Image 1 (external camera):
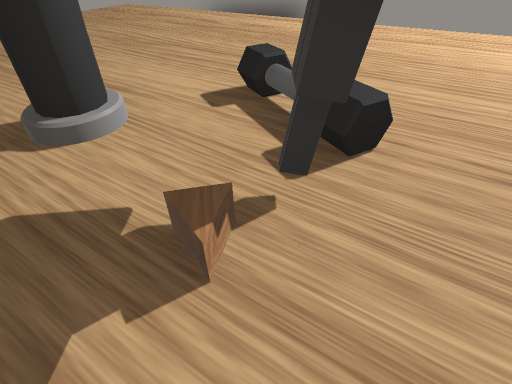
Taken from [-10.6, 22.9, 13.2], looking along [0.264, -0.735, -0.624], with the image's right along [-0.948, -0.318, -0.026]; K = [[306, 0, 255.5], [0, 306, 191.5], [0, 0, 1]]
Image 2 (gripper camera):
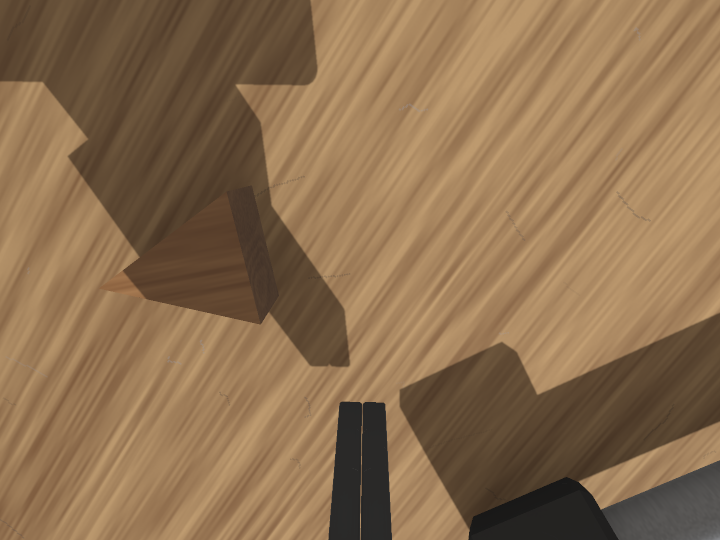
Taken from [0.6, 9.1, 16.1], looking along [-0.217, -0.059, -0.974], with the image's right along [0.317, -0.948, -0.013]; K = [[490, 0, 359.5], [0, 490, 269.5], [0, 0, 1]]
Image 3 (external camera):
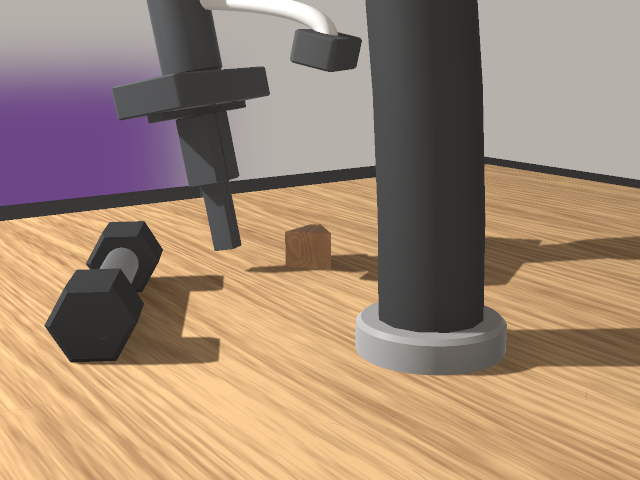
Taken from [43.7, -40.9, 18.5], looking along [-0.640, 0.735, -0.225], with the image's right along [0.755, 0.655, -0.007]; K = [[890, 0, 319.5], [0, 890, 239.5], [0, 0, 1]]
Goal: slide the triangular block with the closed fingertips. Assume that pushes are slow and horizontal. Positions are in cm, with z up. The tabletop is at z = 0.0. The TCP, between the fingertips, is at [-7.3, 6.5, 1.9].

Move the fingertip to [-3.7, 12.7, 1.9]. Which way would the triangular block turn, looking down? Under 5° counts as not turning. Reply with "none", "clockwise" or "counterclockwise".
counterclockwise
